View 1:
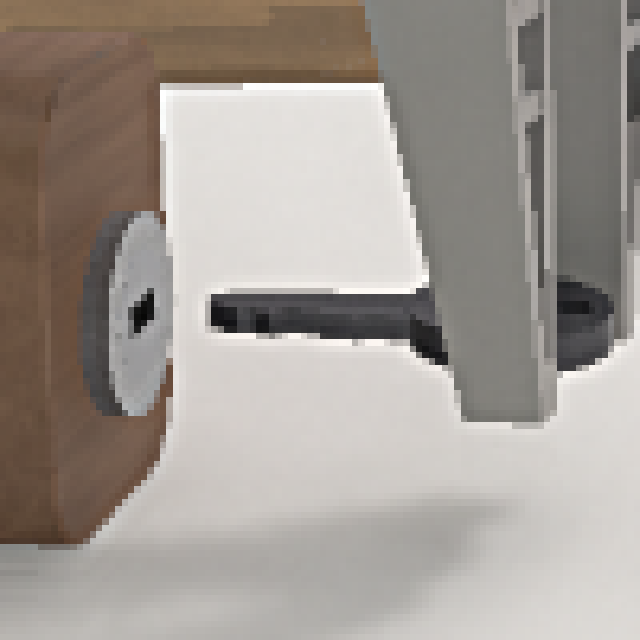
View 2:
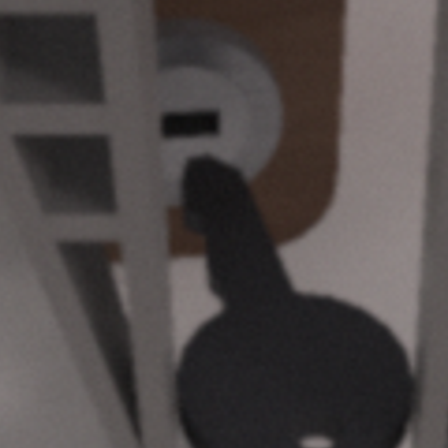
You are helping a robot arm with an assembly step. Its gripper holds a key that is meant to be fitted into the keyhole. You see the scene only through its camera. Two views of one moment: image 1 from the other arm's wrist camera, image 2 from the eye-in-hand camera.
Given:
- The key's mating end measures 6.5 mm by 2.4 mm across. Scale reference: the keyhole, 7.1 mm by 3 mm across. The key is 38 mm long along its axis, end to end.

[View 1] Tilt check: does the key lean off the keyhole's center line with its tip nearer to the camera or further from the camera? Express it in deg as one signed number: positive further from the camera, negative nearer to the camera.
-10

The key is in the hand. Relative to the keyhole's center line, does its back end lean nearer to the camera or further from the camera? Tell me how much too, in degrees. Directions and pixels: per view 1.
10° further

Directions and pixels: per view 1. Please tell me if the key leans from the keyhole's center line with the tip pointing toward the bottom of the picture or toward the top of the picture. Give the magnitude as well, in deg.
1° down

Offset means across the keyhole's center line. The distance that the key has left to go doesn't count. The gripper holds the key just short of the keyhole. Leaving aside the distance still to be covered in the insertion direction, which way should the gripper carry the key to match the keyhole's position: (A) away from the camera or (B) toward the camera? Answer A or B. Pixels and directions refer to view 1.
B

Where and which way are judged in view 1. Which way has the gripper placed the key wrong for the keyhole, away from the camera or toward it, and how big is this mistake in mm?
Away from the camera, 0.7 mm.

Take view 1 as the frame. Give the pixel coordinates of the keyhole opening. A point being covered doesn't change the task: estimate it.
(142, 313)

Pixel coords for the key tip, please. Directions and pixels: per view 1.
(208, 312)

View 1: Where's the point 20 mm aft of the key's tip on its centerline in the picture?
(418, 319)

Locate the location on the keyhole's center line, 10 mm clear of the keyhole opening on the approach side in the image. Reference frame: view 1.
(242, 318)

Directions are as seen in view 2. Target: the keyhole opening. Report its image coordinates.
(182, 124)

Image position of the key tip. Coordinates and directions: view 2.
(197, 166)

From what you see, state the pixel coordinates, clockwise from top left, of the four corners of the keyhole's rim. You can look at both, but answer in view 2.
(143, 114), (219, 108), (220, 135), (145, 140)

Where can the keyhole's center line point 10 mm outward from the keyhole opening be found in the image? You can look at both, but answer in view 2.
(193, 194)

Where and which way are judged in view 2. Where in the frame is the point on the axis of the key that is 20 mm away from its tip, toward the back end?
(263, 319)

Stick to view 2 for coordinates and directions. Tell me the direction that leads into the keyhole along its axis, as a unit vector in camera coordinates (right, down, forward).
[-0.14, -0.79, 0.60]

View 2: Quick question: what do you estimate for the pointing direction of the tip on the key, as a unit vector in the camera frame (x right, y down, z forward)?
[-0.31, -0.79, 0.53]

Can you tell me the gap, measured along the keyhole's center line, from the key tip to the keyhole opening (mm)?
6.4

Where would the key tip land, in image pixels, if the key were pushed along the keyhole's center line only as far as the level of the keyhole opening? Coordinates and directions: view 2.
(190, 122)

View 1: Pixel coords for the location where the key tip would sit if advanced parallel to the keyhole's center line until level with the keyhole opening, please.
(144, 309)
